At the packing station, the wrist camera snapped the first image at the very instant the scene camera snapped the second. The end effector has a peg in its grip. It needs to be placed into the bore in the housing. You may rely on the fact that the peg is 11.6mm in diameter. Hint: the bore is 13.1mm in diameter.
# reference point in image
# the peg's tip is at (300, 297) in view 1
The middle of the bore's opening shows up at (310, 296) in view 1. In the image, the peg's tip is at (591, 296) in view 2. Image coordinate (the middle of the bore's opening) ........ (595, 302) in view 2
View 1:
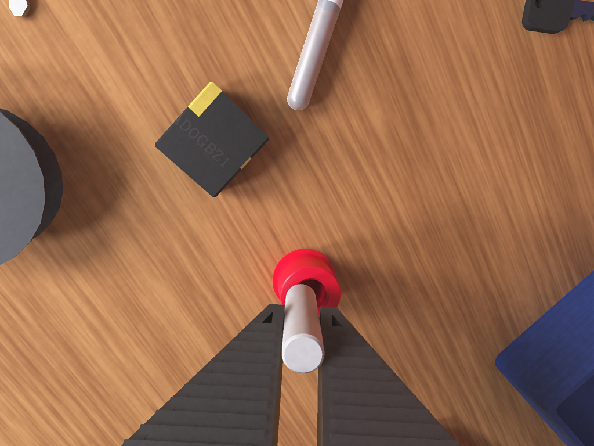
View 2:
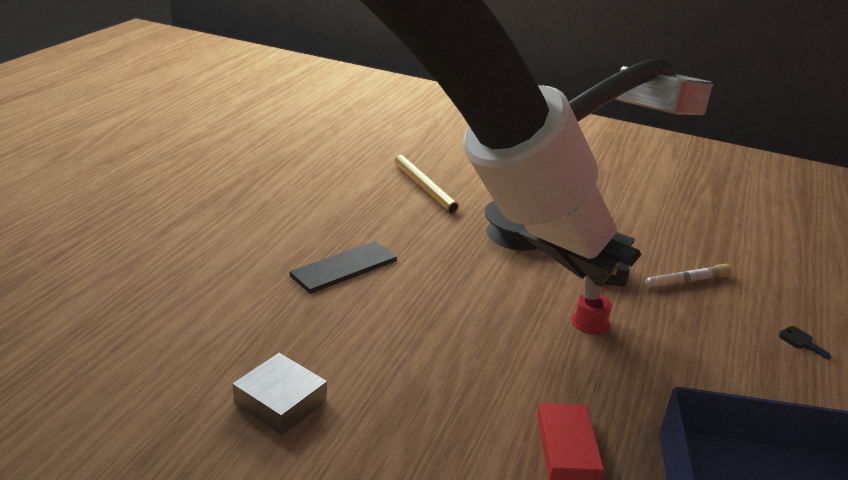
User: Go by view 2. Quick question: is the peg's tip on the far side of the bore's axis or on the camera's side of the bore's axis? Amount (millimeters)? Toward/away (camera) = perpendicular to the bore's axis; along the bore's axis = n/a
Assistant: far side, 3 mm
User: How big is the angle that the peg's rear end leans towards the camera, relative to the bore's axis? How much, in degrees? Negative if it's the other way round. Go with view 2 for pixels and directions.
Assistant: -6.7
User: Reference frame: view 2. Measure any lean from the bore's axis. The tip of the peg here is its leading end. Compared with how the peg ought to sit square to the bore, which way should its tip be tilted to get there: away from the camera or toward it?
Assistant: Away from the camera
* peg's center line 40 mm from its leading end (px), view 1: (303, 350)
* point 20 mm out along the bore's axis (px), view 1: (320, 320)
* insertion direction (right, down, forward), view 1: [-0.13, -0.21, 0.97]
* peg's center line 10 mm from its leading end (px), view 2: (593, 284)
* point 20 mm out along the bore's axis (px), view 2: (600, 279)
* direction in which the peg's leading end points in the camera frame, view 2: [-0.04, 0.92, 0.40]
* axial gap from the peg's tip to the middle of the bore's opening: 2 mm
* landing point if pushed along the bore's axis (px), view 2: (591, 299)
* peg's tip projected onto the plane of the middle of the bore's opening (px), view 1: (300, 295)
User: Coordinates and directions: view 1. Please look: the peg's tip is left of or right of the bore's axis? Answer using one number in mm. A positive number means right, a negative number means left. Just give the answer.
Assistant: -4
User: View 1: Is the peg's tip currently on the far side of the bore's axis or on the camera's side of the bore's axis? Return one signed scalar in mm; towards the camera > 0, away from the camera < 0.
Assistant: 2
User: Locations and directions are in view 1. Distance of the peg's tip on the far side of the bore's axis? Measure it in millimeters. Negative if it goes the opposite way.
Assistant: -2
